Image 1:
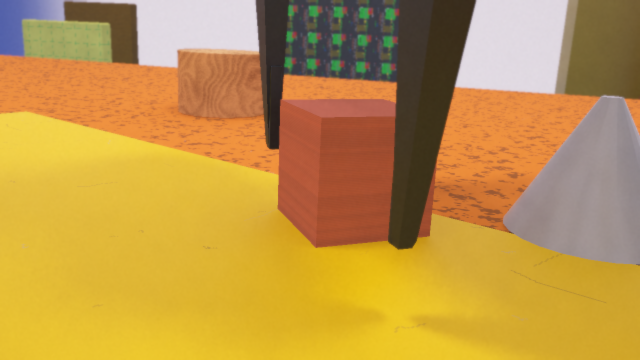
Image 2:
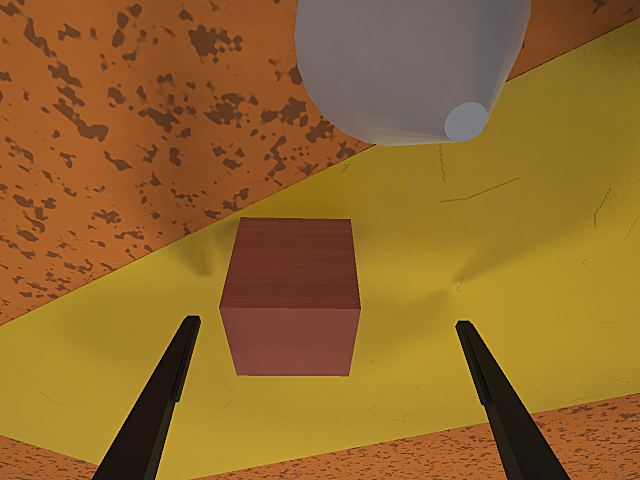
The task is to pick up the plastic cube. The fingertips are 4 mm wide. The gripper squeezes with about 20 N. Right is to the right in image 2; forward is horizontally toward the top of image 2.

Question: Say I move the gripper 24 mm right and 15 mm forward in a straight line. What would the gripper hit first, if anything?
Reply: The plastic cube
